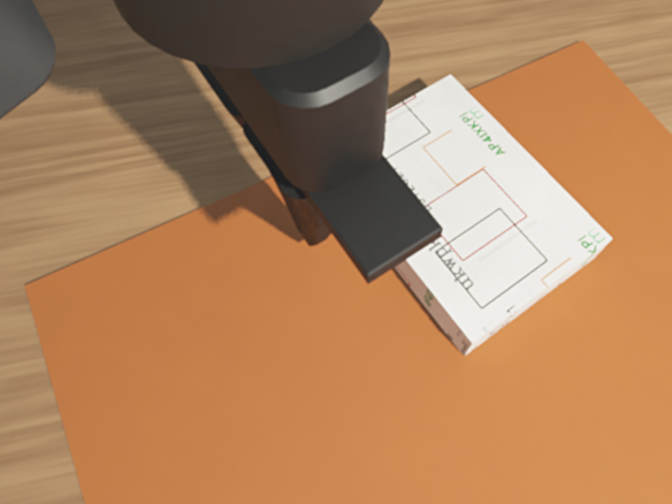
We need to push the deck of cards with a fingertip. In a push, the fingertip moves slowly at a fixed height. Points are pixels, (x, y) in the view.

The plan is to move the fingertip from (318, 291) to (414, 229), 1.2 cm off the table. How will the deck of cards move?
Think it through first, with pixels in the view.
In the view, it goes mostly right.
The center of mass is at (456, 204).
The push's line passes through the center of mass.
Pushing right, through the center of mass, slides it with almost no turn.
Answer: It slides along with almost no turn.
